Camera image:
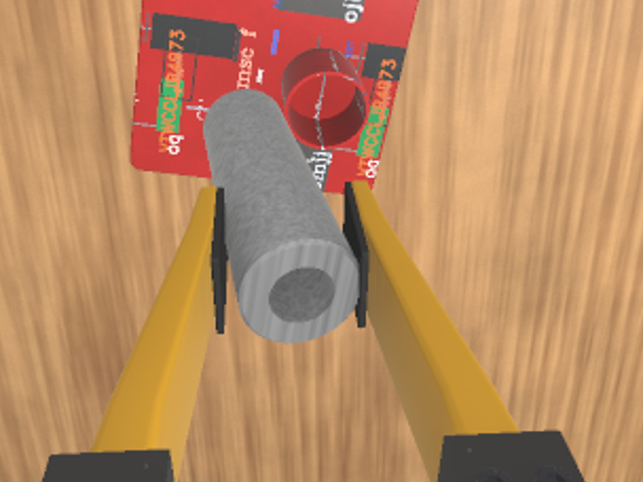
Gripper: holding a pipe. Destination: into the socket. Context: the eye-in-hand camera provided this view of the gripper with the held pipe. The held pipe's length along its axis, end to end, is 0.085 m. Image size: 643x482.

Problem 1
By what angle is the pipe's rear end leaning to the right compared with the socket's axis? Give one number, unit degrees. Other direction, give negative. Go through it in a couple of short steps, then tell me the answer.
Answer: Leading end at (243, 126)
50 mm back along its center line: (271, 206)
If it were straight, that would be at (241, 207)
The difference has a component of 29.6 px to the right
At about 3.75 px/mm, that's 29.6 / 3.75 = 7.9 mm
Its rear end leans asin(7.9 / 50) = 9° that way, so its leading end points to the left
Final answer: 9
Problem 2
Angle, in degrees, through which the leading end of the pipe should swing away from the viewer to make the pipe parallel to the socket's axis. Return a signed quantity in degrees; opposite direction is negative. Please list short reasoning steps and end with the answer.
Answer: Leading end at (243, 126)
50 mm back along its center line: (271, 206)
If it were straight, that would be at (241, 207)
The difference has a component of 3.7 px away from the viewer
At about 3.22 px/mm, that's 3.7 / 3.22 = 1.1 mm
Its rear end leans asin(1.1 / 50) = 1° that way, so its leading end points toward the viewer
Final answer: 1
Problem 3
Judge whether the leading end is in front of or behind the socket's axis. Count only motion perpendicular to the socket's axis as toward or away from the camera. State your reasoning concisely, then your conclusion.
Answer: Leading end at (243, 126), socket at (327, 111)
Gap along the axis ≈ 13.9 mm
Pushed straight in, it lands at (244, 110)
Its miss has a component of 11.3 px toward the viewer
Scale that way ≈ 2.52 px/mm
Offset = 11.3 / 2.52 = 4.5 mm
Final answer: in front
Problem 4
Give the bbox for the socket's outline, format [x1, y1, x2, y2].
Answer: [288, 74, 366, 146]
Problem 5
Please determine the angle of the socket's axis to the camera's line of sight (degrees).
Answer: 25°
